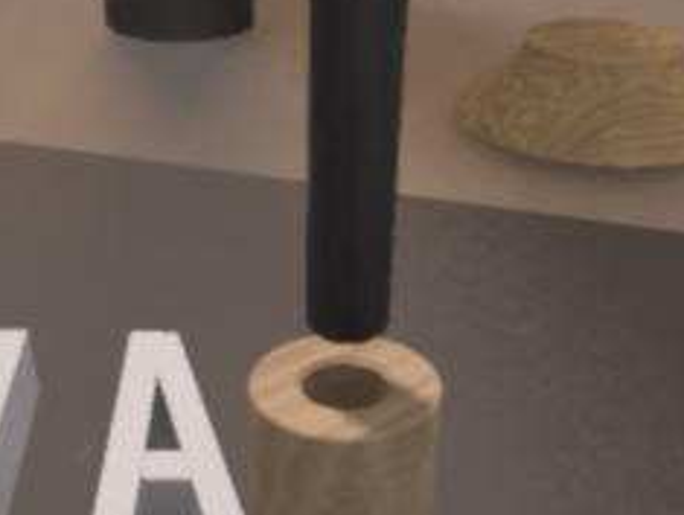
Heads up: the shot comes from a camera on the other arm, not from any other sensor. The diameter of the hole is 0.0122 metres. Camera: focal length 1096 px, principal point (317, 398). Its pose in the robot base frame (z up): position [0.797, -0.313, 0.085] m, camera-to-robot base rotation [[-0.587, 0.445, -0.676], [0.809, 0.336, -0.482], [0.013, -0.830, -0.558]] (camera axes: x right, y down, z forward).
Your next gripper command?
It's lined up and straight, so slide it straight in.

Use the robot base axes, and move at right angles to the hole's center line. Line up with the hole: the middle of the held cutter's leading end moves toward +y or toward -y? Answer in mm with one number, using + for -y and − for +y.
0.0

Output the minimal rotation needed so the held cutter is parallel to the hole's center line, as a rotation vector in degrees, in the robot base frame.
[0, 0, 0]

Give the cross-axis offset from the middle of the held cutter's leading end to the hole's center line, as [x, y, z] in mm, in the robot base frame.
[0.0, 0.0, 0.0]

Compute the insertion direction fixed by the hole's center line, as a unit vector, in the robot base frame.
[0.00, 0.00, -1.00]

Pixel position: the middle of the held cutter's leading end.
(347, 327)

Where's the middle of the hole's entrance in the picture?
(345, 382)

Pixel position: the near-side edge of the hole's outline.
(344, 406)

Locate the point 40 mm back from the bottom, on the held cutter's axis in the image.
(357, 23)

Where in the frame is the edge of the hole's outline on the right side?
(389, 383)

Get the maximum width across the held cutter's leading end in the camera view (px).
67 px

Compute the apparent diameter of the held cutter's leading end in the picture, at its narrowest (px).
34 px

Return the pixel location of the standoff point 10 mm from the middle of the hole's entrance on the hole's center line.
(347, 319)

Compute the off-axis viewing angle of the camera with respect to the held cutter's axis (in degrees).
59.8 deg

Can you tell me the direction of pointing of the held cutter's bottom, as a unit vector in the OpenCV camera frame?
[-0.02, 0.83, 0.56]

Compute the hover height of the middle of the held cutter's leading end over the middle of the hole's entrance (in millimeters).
8.7 mm

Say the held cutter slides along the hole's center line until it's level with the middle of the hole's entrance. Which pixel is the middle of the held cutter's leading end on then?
(345, 381)

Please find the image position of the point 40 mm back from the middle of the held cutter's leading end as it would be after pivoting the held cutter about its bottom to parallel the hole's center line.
(356, 23)

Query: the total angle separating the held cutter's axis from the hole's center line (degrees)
0.1 deg
